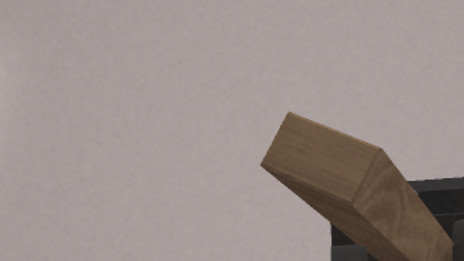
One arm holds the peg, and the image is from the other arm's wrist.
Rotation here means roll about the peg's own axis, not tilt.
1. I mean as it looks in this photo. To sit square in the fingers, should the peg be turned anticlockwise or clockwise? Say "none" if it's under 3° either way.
Anticlockwise
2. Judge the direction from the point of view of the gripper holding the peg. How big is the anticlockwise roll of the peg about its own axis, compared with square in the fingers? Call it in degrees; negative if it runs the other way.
26.5
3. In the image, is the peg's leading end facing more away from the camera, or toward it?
Toward
